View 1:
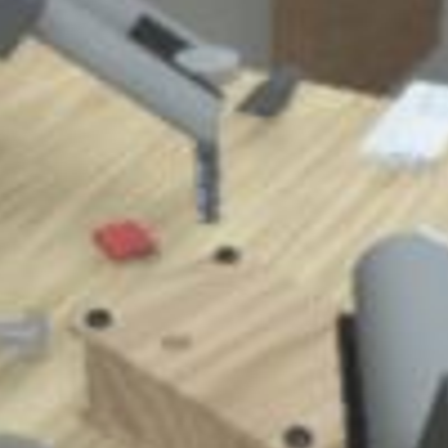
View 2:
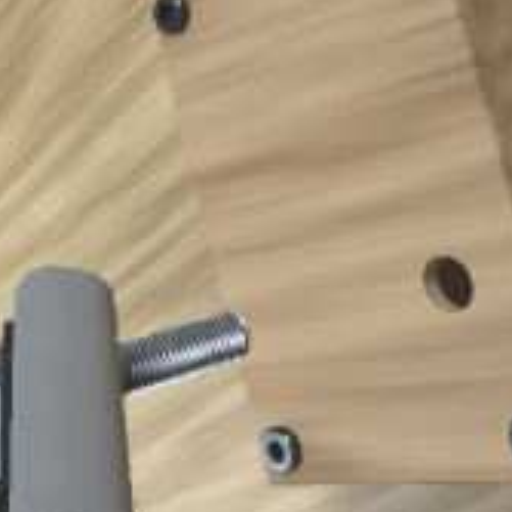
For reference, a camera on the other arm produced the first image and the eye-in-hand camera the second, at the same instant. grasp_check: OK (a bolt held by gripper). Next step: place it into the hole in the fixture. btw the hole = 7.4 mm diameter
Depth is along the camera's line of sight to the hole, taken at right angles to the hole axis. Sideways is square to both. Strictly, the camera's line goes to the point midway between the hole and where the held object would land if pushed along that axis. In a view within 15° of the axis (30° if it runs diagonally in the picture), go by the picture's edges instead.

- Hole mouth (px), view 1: (175, 342)
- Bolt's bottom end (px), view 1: (208, 219)
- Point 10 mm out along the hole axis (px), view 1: (174, 306)
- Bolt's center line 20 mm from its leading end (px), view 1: (207, 140)
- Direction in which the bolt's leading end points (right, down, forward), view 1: [0.00, 0.85, 0.53]
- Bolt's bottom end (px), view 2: (233, 335)
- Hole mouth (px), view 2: (447, 284)
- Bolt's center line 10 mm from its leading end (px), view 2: (174, 353)
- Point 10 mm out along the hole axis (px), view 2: (400, 299)
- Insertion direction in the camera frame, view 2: [0.78, -0.08, 0.62]
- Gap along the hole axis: 29.1 mm
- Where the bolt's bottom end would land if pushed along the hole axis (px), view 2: (381, 289)
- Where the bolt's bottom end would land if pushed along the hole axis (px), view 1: (210, 326)

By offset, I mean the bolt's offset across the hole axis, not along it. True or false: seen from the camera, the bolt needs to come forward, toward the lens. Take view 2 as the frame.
True

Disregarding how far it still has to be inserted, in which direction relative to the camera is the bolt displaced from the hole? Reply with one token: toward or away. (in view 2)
away

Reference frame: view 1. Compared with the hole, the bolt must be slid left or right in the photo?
Left

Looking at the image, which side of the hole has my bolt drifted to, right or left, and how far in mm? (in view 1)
Right, 8.4 mm
